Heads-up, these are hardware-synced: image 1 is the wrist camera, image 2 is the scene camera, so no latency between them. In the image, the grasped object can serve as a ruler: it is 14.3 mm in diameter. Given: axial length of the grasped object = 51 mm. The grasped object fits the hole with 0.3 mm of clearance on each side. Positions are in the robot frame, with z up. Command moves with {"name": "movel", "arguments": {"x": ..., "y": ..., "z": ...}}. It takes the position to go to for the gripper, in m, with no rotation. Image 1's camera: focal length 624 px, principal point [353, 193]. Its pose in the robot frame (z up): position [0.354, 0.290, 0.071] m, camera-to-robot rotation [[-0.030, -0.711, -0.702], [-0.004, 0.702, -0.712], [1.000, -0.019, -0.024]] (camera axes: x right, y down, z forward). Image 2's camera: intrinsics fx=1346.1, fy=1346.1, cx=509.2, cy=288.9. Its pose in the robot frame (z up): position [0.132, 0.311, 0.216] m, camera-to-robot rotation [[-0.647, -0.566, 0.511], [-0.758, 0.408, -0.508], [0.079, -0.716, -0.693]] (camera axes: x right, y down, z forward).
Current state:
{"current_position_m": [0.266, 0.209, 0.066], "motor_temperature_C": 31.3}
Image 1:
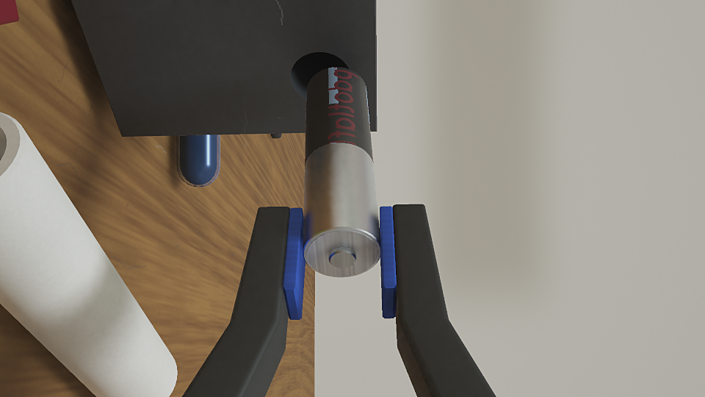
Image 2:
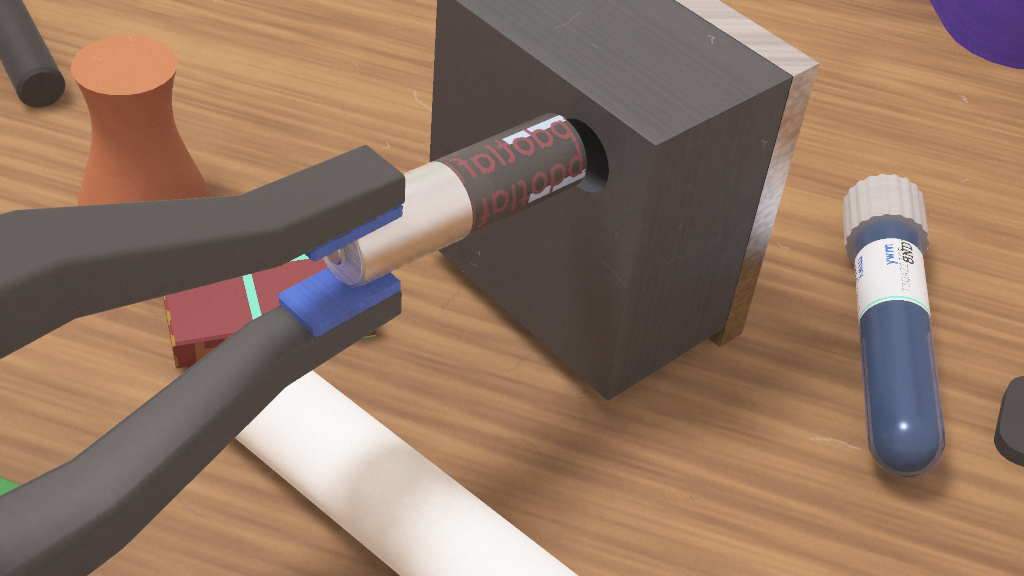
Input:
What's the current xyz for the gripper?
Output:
[0.266, 0.209, 0.066]
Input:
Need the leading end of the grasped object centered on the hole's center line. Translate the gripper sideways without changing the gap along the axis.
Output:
{"name": "movel", "arguments": {"x": 0.266, "y": 0.209, "z": 0.062}}
